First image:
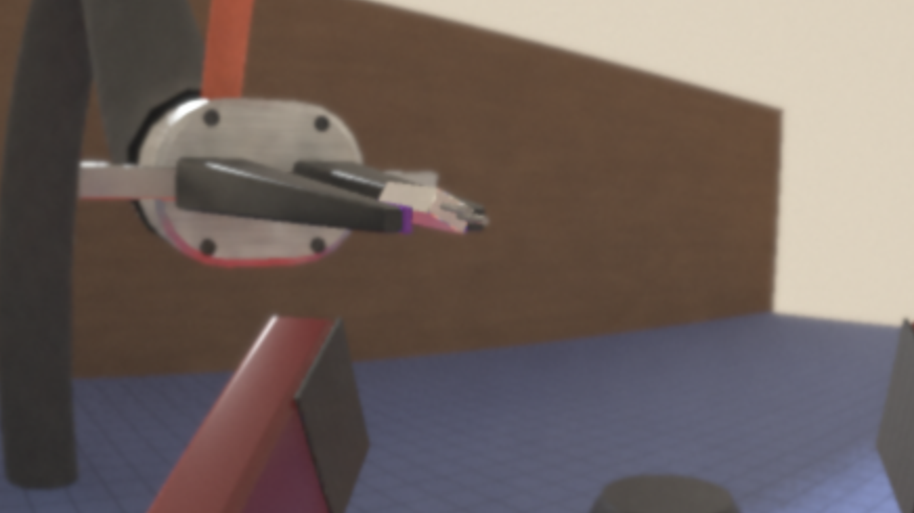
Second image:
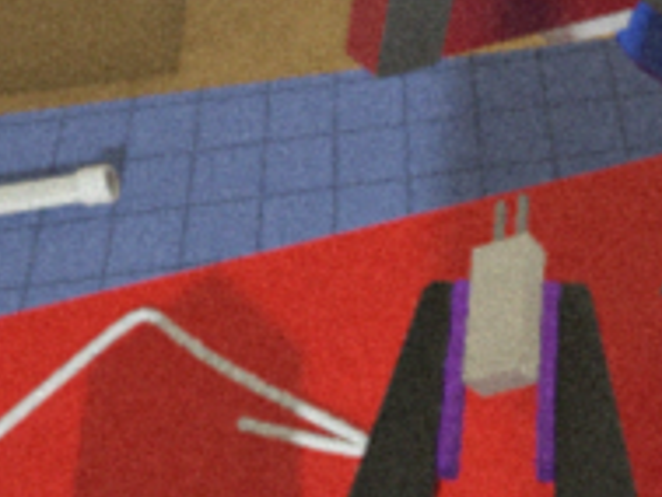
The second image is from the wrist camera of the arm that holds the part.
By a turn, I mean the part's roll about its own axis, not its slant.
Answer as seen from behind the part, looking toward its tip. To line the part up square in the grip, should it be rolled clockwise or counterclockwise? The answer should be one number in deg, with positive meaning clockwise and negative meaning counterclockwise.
27
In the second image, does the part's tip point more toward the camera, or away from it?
away
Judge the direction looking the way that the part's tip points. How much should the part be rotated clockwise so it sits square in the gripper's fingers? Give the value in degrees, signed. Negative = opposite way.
27
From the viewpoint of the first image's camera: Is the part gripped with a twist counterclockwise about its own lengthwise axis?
no
